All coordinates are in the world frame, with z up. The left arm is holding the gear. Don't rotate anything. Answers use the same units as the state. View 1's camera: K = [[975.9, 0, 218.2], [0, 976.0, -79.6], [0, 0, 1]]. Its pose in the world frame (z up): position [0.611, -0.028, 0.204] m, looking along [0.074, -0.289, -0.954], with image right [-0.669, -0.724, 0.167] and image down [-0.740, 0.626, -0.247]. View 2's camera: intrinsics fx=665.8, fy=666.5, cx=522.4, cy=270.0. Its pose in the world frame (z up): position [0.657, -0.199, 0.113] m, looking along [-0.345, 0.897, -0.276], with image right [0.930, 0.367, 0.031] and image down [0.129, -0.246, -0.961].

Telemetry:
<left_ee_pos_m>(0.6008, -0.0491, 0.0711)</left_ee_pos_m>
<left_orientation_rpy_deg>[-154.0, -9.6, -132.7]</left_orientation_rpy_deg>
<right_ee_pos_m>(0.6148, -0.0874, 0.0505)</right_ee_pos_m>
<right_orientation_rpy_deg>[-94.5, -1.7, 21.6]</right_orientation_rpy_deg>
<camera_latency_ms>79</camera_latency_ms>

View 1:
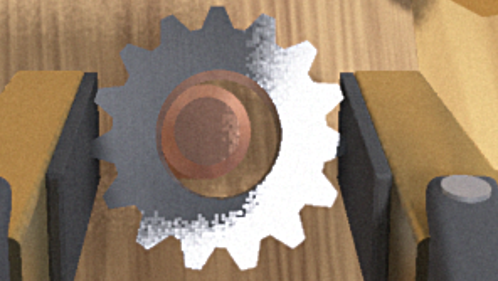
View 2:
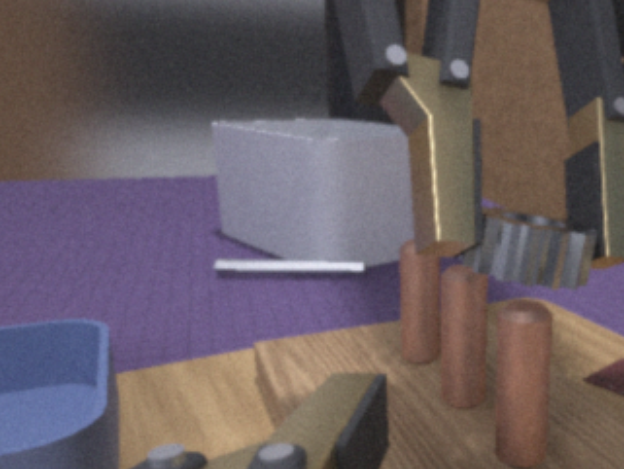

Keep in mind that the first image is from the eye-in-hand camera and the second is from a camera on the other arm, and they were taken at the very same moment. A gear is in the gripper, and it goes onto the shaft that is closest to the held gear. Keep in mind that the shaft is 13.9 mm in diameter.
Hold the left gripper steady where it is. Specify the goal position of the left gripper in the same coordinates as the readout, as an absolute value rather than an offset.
(0.6008, -0.0491, 0.0711)
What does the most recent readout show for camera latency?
79 ms
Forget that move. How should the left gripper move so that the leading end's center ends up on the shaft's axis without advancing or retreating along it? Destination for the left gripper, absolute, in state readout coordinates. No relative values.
(0.6019, -0.0498, 0.0711)
